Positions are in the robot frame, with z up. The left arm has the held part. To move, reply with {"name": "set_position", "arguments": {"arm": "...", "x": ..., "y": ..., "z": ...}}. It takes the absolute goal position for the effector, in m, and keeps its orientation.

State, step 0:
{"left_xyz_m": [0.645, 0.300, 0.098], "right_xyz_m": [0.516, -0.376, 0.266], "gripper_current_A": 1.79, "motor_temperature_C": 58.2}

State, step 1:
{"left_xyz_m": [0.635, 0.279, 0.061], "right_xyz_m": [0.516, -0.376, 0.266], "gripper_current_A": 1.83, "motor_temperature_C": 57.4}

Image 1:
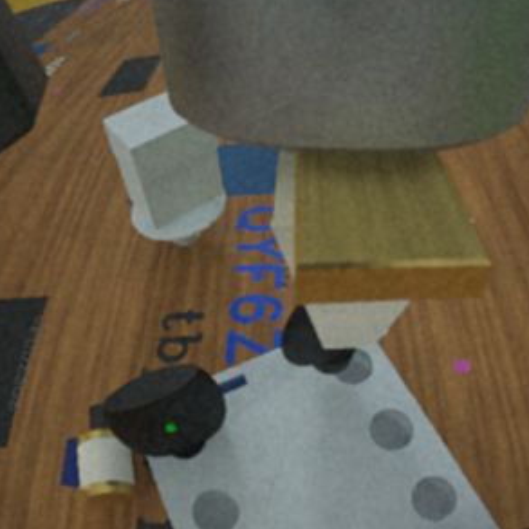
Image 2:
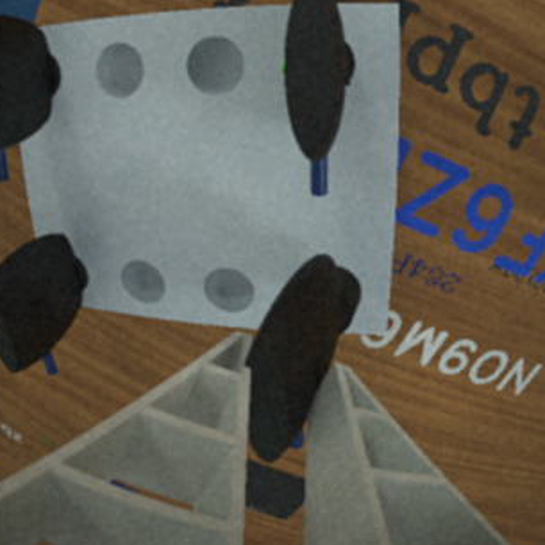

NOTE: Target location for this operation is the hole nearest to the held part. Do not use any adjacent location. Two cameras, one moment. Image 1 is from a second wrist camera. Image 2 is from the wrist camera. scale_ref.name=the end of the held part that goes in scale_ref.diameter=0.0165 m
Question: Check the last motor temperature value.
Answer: 57.4 C
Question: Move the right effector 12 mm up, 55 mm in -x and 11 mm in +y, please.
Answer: {"name": "set_position", "arguments": {"arm": "right", "x": 0.461, "y": -0.365, "z": 0.278}}
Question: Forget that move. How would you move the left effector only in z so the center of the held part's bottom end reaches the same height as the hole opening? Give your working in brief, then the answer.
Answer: Now at [0.635, 0.279, 0.061]
Move by [0.000, 0.000, -0.010]
x: 0.635 + 0.000 = 0.635
y: 0.279 + 0.000 = 0.279
z: 0.061 - 0.010 = 0.051
So: {"name": "set_position", "arguments": {"arm": "left", "x": 0.635, "y": 0.279, "z": 0.051}}
